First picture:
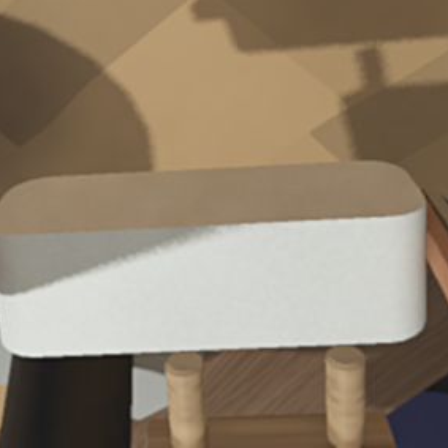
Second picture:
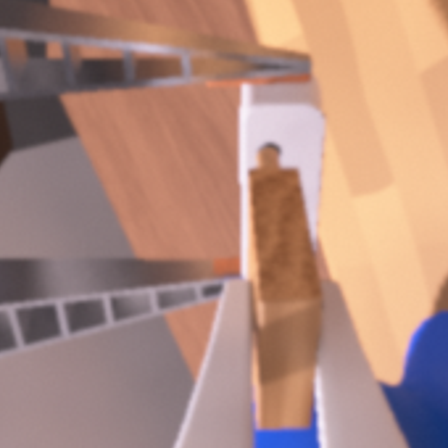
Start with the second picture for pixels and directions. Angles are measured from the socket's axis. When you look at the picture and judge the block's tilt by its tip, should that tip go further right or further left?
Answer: The tip should go further right.

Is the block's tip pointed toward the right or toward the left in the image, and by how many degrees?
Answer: Toward the left, 3.0°

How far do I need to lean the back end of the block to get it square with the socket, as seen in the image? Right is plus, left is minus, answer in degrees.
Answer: -3.0°

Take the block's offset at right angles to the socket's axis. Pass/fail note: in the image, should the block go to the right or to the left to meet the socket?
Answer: To the right

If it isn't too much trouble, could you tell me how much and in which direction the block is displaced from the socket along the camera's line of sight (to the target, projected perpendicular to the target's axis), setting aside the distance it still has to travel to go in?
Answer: 3.0 mm toward the camera

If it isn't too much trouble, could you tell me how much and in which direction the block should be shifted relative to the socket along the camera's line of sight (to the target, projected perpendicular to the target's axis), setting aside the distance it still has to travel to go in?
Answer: 3.0 mm away from the camera

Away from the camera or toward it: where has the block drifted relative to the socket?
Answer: Toward it
